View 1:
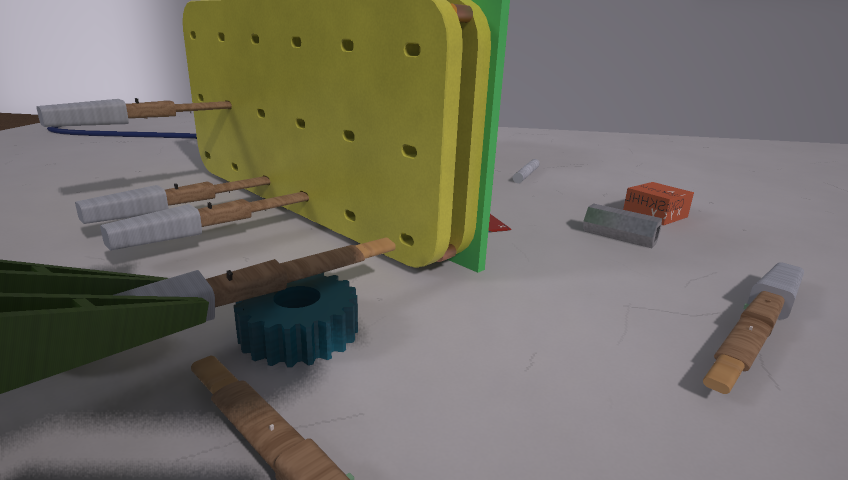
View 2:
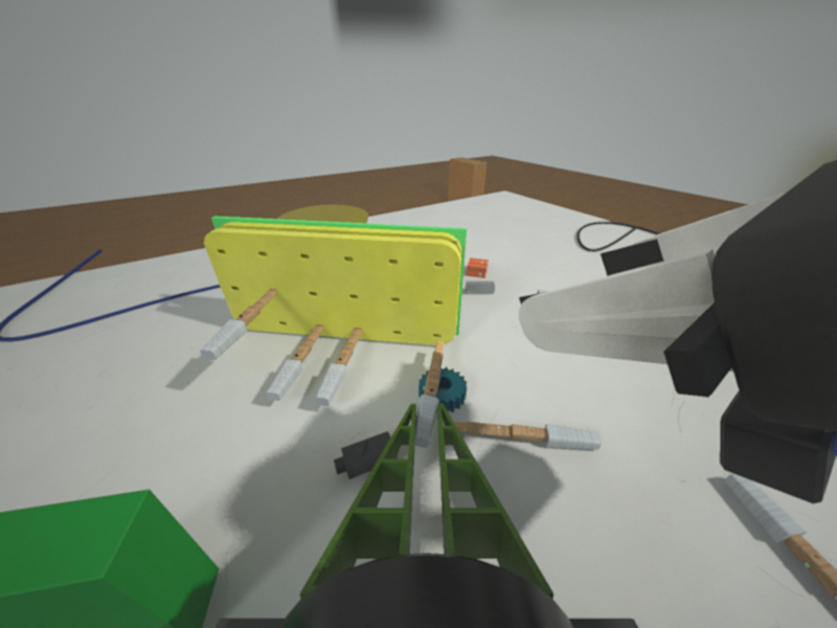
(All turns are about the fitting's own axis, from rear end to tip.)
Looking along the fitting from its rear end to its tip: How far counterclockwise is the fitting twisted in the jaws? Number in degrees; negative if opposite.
-14
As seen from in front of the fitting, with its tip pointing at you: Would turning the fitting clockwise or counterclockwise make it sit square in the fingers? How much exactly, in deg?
Clockwise, 14 degrees
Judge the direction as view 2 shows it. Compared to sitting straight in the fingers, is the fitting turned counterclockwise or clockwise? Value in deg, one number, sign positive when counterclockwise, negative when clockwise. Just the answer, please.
-14
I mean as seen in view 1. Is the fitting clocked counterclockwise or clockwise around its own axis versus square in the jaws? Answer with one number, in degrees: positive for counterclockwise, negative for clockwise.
-14
